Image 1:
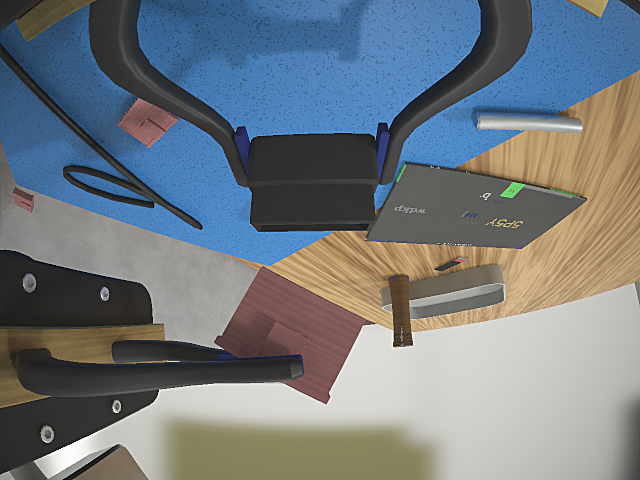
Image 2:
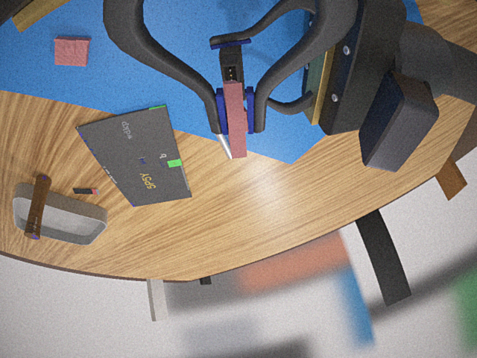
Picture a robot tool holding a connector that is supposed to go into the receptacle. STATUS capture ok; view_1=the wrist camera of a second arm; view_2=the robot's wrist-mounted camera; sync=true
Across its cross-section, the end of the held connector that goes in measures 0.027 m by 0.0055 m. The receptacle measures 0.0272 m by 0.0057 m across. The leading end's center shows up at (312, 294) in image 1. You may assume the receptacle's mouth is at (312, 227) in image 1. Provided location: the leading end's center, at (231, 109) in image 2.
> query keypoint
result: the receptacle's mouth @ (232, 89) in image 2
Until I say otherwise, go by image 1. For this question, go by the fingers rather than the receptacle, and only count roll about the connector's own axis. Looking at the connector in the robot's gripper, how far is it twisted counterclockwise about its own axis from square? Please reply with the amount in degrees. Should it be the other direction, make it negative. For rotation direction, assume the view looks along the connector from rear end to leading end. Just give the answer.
2
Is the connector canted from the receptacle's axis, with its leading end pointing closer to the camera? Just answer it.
no
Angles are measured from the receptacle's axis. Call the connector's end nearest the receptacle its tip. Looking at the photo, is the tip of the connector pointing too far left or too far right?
It's pointing too far right.
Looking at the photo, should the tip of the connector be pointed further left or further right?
It should be pointed further left.
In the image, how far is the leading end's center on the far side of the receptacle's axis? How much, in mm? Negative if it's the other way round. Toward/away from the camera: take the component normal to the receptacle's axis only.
0.0
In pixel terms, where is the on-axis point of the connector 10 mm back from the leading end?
(292, 331)
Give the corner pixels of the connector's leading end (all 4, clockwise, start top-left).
(262, 265), (366, 318), (361, 320), (265, 271)
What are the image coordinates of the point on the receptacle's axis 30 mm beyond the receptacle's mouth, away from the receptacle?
(313, 351)
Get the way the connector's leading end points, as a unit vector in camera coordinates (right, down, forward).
[0.46, -0.82, 0.33]
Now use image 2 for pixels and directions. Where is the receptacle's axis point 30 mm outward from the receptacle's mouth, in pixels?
(230, 131)
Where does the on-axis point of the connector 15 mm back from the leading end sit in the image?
(234, 118)
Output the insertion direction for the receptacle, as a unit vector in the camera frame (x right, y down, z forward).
[0.00, -0.86, 0.51]
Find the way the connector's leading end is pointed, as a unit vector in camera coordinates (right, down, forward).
[-0.11, -0.51, 0.85]
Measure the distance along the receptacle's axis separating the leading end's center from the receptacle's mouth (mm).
16.3
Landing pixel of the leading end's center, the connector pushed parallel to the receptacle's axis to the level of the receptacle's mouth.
(232, 89)
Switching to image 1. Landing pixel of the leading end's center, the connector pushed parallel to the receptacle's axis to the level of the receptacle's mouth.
(312, 227)
